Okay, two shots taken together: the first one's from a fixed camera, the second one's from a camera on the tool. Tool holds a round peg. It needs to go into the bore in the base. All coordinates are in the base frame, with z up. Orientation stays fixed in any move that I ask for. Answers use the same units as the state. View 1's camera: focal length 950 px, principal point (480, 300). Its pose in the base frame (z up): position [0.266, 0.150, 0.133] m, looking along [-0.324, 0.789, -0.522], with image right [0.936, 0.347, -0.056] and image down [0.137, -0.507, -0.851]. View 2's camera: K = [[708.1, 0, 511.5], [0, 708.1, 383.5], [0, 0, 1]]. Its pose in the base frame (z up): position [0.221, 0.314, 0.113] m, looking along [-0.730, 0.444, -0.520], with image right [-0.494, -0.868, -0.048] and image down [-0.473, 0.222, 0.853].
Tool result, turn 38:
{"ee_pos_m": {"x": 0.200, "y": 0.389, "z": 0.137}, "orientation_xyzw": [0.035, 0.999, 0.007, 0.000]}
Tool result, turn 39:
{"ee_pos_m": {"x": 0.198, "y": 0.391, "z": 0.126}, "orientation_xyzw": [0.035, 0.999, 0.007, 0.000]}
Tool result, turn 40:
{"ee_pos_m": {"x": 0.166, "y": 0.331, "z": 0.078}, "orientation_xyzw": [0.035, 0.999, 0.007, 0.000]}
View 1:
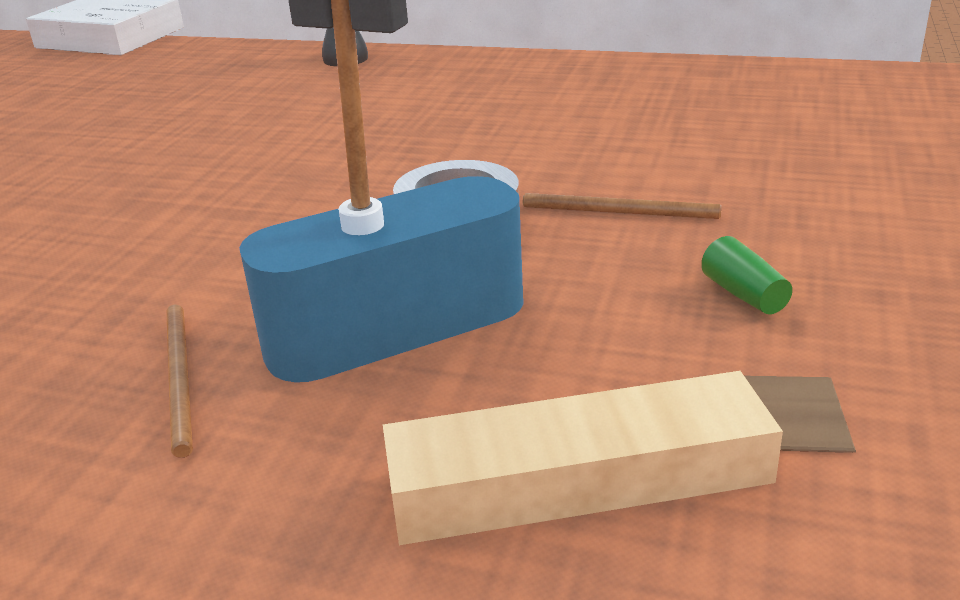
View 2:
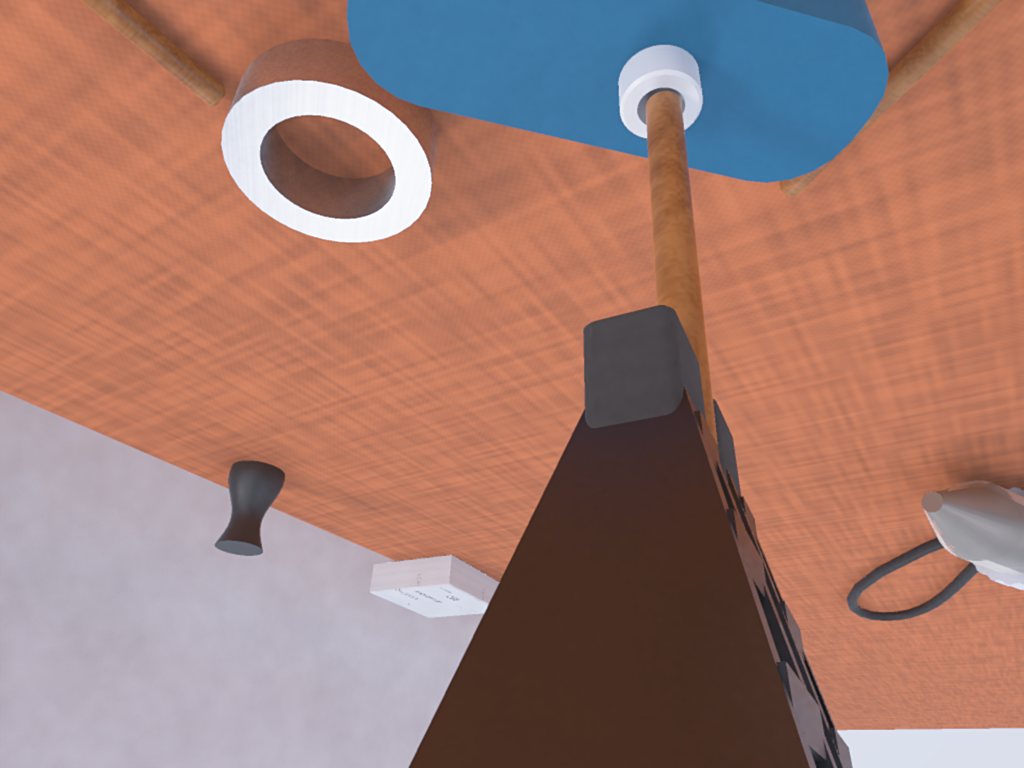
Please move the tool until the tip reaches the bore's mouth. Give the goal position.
{"x": 0.165, "y": 0.331, "z": 0.078}

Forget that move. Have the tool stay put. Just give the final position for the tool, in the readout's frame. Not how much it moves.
{"x": 0.166, "y": 0.331, "z": 0.078}

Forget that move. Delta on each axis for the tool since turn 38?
{"x": -0.034, "y": -0.058, "z": -0.059}
